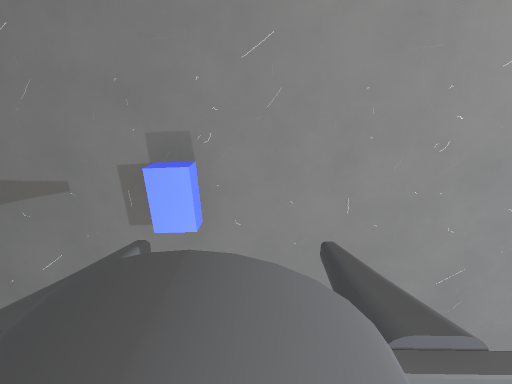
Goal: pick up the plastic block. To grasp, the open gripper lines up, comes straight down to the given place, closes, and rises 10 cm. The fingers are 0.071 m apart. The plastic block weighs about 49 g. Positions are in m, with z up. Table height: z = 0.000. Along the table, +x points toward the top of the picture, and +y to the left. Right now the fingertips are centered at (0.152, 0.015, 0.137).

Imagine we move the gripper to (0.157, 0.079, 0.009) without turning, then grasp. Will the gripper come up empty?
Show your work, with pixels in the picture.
Open fingertips: (137, 167) and (216, 167)
Their height above the table: 0.009 m
Way in: clear.
The fingers overlap it by 0.014 m from their tips.
Width at the pads: 0.038 m
Once gripped, the pads press on it head-on.
Weight: about 49 g
Center of mass: (175, 197), 0.028 m horizontally from the middle of where it's gripped
The pads can hold that.
Answer: No

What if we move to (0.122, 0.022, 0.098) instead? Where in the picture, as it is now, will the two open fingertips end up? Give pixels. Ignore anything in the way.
(172, 258) and (290, 259)

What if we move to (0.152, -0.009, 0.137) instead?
(208, 248) and (379, 250)
